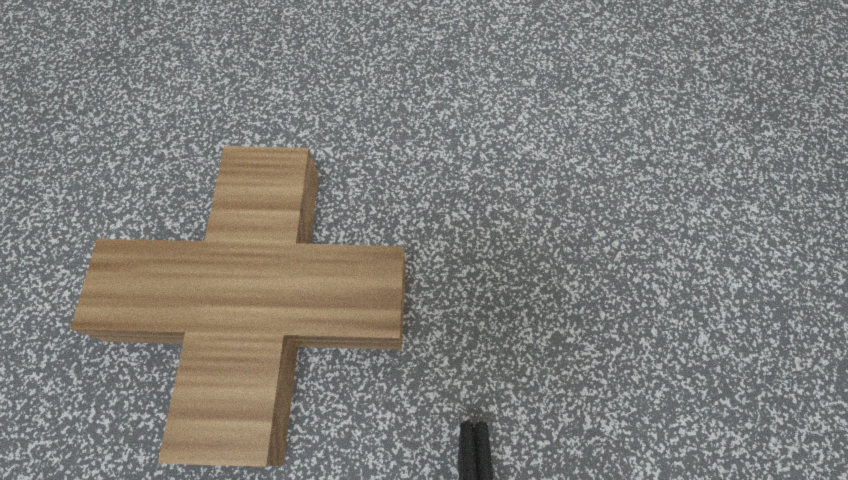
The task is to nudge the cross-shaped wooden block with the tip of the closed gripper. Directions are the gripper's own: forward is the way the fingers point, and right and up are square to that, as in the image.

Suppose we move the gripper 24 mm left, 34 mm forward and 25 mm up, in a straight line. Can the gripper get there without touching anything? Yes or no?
No

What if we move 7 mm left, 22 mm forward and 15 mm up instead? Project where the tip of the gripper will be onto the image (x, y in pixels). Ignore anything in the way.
(447, 340)
